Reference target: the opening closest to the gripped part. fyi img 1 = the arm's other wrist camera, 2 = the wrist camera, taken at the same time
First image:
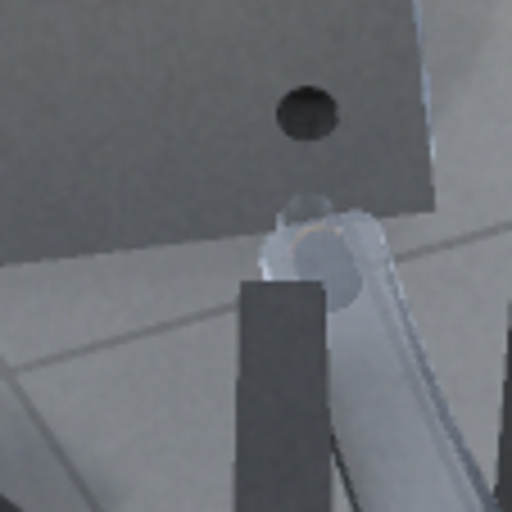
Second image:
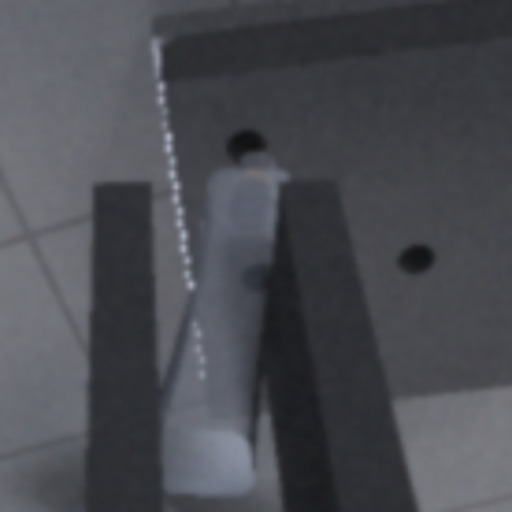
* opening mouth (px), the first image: (307, 114)
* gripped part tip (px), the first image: (305, 215)
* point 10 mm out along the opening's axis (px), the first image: (309, 181)
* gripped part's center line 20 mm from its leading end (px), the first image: (367, 373)
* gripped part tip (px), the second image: (257, 166)
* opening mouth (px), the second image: (246, 147)
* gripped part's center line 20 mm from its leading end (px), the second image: (236, 272)
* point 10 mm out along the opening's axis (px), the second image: (253, 194)
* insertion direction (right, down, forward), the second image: [-0.03, -0.64, 0.77]
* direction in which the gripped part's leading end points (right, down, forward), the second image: [0.17, -0.62, 0.76]
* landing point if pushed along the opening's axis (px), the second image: (250, 123)
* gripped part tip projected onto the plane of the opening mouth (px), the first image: (303, 152)

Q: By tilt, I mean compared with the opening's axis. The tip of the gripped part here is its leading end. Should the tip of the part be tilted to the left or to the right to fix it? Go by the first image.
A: The tip should be tilted to the right.

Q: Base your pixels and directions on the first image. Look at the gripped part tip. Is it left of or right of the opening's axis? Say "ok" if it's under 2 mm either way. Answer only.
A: ok

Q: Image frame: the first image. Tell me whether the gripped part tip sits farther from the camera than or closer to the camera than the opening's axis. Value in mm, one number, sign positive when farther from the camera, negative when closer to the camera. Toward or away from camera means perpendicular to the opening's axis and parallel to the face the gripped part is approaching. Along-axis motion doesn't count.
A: +3.4

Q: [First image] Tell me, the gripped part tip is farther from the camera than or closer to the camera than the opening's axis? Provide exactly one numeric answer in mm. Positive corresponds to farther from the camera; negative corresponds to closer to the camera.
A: +3.4

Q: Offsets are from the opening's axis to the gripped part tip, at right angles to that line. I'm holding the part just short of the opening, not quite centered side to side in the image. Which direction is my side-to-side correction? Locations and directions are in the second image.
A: Leftward.

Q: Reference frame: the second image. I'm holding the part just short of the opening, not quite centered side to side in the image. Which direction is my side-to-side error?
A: Rightward.
